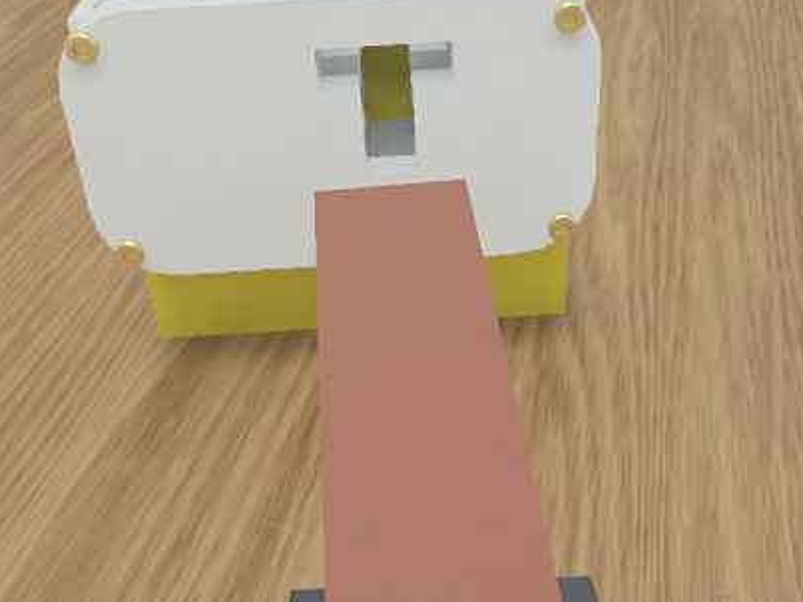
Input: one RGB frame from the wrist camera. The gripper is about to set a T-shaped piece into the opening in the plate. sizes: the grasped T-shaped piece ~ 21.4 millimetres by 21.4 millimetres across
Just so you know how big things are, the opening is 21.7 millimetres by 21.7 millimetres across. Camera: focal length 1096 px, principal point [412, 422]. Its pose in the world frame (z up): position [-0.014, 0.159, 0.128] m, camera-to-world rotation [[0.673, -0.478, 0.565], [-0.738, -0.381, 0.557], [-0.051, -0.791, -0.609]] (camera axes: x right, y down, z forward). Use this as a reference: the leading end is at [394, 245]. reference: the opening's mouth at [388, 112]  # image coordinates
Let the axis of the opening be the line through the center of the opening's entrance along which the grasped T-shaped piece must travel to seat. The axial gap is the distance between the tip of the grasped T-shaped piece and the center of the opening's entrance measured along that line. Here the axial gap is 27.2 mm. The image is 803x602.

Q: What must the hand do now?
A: Tilt the T-shaped piece's rear end 2° left and 5° to the near side, pivoting on its leading end. Shift the T-shaped piece 9.6 mm to the near side. Then guide it straight in.

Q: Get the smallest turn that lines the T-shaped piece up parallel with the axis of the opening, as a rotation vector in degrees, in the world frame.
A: [-4, 4, -2]

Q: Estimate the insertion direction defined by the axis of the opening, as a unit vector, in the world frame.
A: [0.71, 0.70, 0.00]

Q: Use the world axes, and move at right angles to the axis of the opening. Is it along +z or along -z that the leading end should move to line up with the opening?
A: +z

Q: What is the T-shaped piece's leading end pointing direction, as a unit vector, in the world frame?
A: [0.68, 0.73, 0.09]

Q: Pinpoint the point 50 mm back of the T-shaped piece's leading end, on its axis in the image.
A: [423, 487]

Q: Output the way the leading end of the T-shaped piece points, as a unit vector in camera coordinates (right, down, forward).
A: [-0.08, -0.67, 0.74]

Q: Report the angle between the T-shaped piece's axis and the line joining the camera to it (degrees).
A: 33°

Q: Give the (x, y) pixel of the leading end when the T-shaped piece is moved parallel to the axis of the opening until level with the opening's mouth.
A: [390, 167]

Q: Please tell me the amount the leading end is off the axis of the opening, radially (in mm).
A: 9.6 mm
